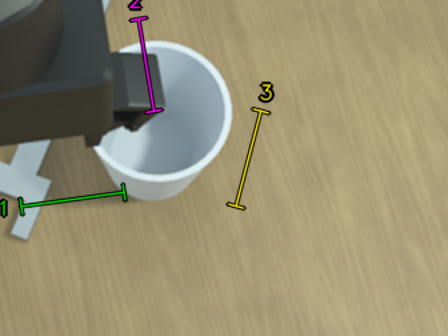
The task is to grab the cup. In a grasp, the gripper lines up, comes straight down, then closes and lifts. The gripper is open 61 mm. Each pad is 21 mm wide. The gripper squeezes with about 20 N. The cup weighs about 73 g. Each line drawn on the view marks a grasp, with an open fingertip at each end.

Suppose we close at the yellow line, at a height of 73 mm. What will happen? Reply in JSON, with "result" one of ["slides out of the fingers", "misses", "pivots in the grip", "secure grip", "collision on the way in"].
{"result": "misses"}
